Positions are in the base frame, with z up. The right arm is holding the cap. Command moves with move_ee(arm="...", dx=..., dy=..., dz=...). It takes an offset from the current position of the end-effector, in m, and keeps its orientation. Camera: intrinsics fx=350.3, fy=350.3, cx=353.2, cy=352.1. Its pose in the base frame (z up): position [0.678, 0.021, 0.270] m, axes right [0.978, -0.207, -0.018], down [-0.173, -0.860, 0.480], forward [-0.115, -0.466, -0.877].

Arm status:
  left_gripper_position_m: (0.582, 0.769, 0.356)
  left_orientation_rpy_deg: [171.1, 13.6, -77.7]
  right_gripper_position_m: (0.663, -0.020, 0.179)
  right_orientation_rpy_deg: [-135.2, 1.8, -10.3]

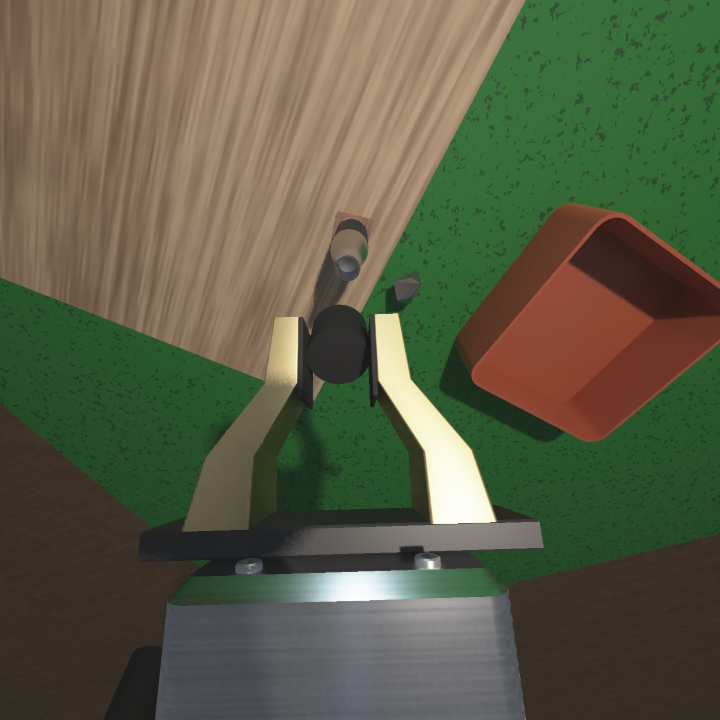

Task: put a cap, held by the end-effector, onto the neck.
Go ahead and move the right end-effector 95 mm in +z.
move_ee(arm="right", dx=0.000, dy=0.000, dz=0.095)
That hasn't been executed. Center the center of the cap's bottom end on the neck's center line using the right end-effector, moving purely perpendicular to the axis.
move_ee(arm="right", dx=0.000, dy=0.000, dz=0.000)
